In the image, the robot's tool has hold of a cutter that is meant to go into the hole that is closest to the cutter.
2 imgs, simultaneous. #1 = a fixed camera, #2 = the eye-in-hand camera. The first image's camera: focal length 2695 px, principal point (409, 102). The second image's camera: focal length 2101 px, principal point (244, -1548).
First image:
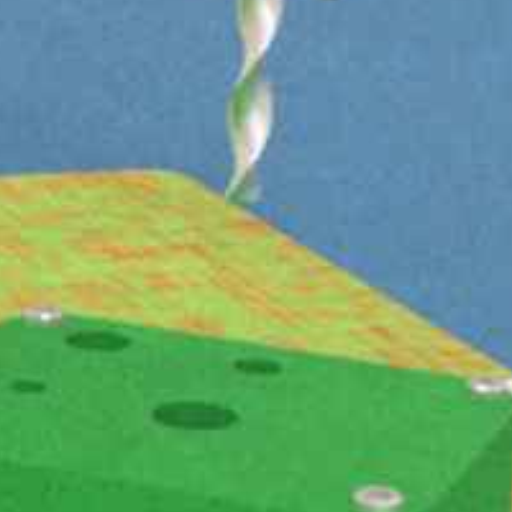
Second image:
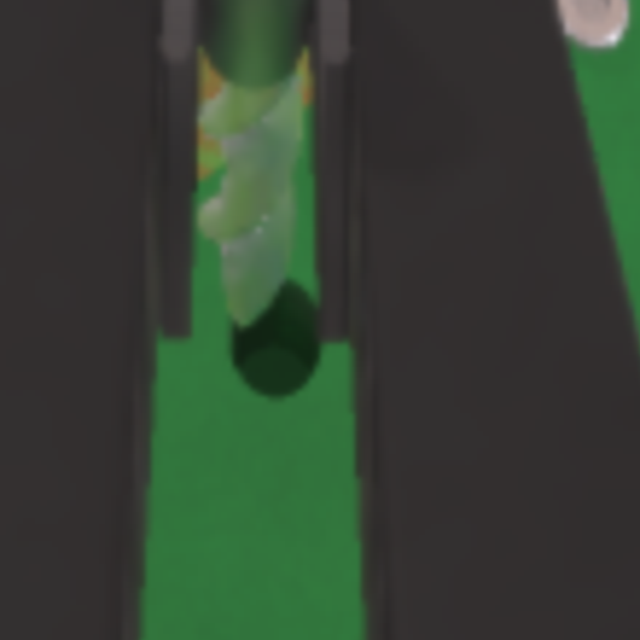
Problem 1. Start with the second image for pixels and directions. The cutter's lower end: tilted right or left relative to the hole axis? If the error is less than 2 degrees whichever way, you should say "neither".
neither
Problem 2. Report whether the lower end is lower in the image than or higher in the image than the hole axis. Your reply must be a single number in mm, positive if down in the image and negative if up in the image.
2
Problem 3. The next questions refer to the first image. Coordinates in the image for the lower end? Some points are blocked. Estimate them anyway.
(242, 199)
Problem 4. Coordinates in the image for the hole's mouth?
(257, 367)
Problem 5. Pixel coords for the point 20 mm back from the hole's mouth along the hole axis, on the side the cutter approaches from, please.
(266, 219)
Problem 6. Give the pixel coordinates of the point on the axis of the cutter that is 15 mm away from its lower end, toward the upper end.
(252, 85)
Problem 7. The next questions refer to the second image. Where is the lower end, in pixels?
(245, 266)
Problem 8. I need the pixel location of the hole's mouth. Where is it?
(275, 335)
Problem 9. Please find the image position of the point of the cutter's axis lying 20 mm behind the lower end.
(250, 131)
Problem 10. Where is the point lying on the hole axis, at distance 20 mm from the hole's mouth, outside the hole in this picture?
(279, 229)
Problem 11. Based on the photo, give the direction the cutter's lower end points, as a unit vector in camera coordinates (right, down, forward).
[-0.01, 0.84, 0.54]
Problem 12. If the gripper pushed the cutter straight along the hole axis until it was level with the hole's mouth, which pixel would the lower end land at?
(244, 384)
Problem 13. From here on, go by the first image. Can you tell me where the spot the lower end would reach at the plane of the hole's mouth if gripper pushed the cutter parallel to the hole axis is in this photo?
(232, 365)
